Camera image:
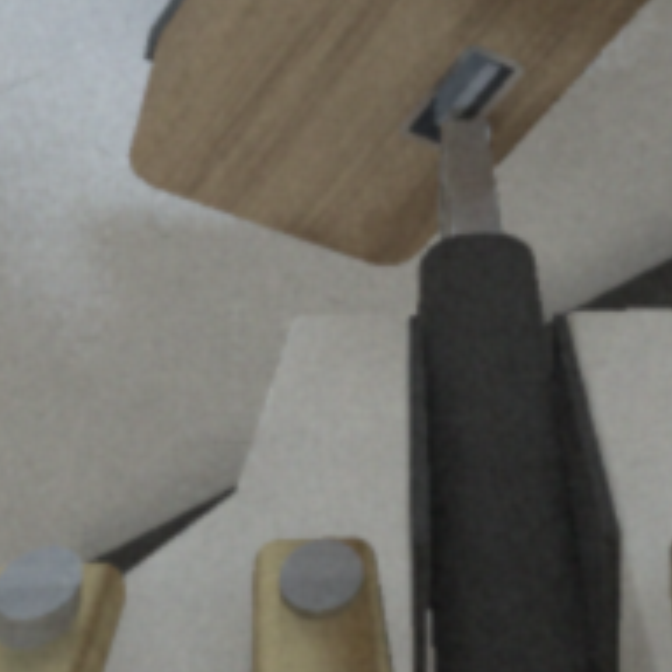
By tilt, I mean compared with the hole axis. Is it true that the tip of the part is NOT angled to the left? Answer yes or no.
no
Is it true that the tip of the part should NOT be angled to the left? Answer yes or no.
yes
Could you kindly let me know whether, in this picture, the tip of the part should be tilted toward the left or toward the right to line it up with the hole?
The tip should be tilted toward the right.
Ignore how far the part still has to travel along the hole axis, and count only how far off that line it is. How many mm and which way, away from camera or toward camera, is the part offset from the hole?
4.2 mm away from the camera.
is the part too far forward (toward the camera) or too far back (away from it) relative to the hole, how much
too far back, 4.2 mm
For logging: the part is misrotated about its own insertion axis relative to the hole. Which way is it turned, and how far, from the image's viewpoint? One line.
counterclockwise 30 degrees
